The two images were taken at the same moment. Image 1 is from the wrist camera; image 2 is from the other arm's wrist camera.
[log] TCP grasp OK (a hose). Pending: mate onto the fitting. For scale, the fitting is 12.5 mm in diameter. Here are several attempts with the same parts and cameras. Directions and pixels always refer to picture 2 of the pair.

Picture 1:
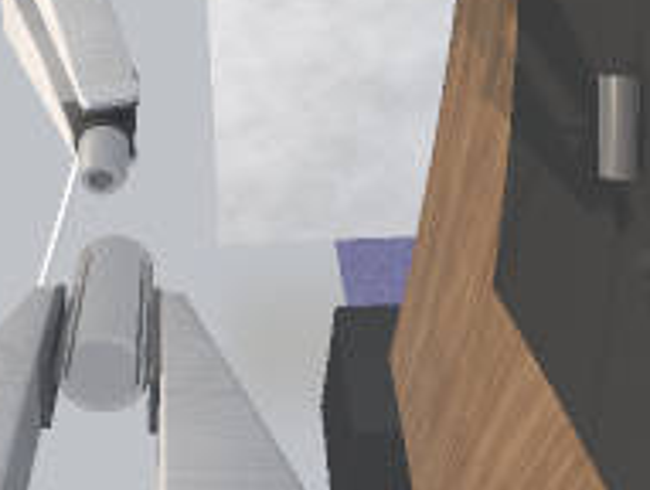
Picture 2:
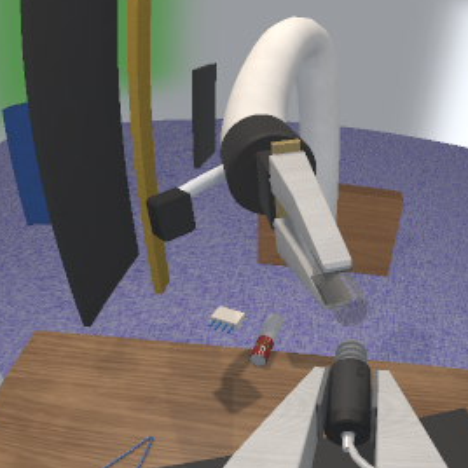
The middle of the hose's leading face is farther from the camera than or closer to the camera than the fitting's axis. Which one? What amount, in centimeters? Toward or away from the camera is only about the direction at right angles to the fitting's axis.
farther, 0.45 cm
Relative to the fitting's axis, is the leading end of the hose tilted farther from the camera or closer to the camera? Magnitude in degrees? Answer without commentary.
farther, 1°
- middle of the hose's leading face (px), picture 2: (353, 312)
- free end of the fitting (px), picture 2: (351, 347)
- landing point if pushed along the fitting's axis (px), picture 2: (352, 355)

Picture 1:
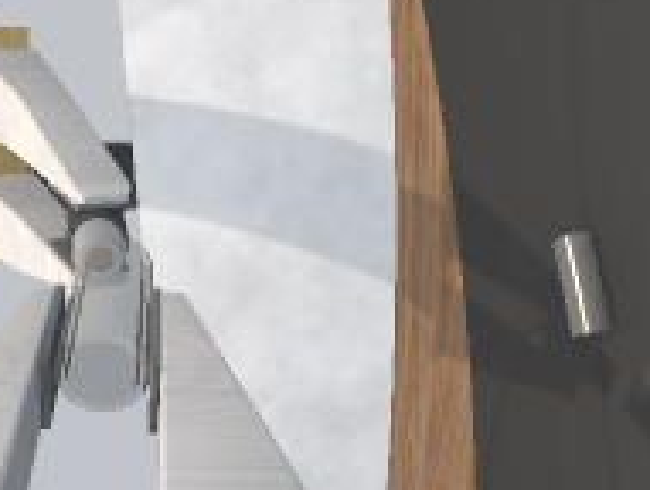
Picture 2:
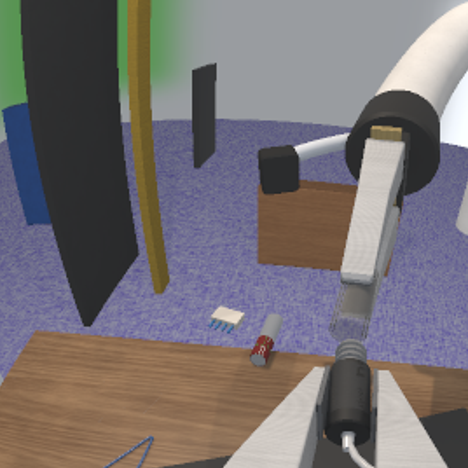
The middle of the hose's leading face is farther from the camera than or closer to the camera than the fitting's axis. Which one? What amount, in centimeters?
farther, 0.28 cm
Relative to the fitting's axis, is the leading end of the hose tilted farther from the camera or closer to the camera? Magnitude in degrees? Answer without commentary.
farther, 6°
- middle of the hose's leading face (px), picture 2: (347, 332)
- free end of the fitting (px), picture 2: (351, 347)
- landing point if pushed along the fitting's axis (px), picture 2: (346, 352)

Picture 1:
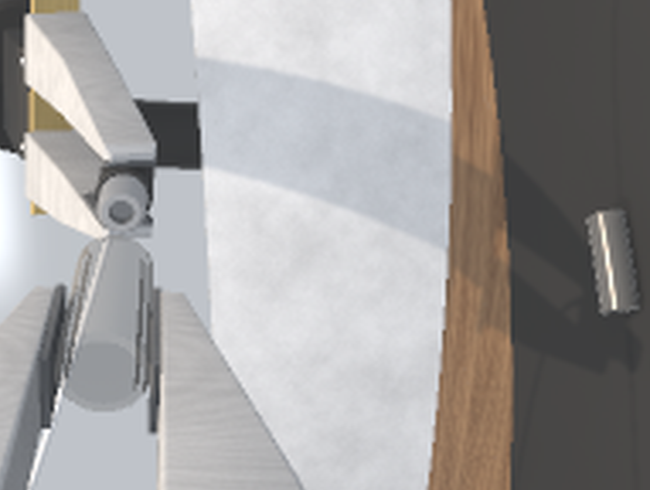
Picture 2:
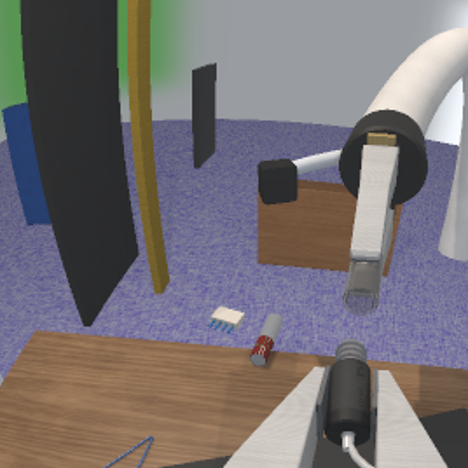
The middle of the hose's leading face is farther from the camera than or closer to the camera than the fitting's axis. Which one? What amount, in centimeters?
farther, 0.01 cm
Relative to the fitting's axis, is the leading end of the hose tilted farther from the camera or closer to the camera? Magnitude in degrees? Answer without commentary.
0°
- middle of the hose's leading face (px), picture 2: (360, 302)
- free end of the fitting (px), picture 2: (351, 347)
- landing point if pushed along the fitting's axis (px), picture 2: (359, 348)
